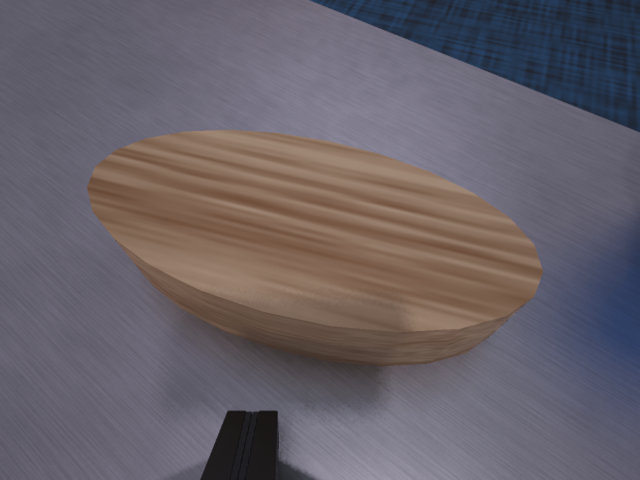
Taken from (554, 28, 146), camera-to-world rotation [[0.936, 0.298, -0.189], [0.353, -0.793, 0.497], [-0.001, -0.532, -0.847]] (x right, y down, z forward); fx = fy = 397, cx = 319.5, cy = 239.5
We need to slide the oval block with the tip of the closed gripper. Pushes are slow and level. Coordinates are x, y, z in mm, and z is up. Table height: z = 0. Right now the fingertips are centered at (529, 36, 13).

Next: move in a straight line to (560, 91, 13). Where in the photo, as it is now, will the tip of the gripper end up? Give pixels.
(398, 304)

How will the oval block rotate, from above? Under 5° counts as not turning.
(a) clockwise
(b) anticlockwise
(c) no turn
b
